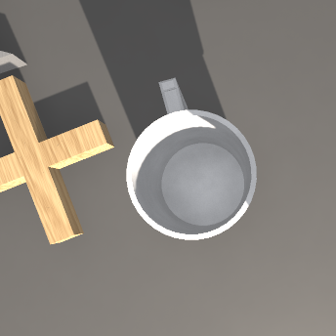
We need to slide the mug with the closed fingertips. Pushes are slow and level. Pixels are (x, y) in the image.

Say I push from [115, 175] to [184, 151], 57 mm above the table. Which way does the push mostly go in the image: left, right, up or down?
right

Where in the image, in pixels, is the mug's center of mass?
[197, 174]

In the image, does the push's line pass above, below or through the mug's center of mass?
Above it

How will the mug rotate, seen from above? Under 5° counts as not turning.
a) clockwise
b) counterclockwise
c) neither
a
